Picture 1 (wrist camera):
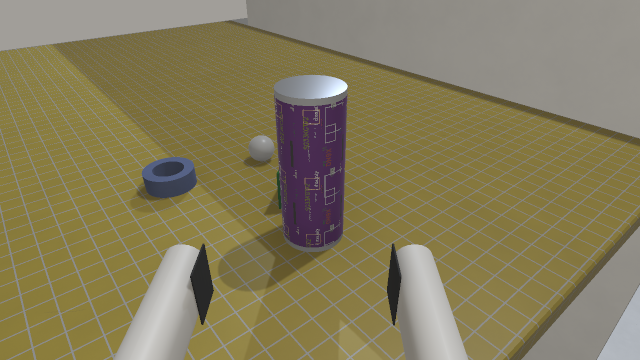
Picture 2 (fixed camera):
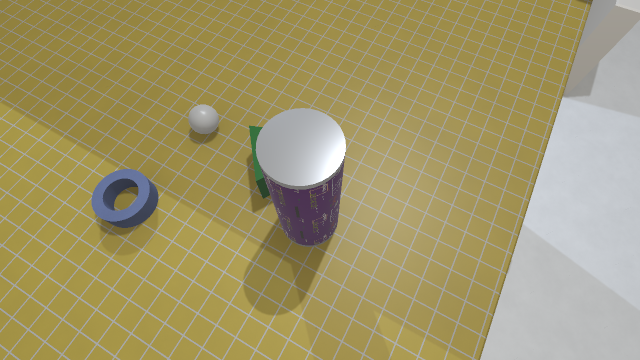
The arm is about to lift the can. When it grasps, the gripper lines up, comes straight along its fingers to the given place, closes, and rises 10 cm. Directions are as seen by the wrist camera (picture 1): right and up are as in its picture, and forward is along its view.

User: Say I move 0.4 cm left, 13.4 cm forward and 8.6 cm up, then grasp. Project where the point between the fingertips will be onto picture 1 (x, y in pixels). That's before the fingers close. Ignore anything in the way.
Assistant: [303, 93]

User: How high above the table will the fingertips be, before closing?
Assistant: 13.7 cm

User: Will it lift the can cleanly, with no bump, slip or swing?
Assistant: No.
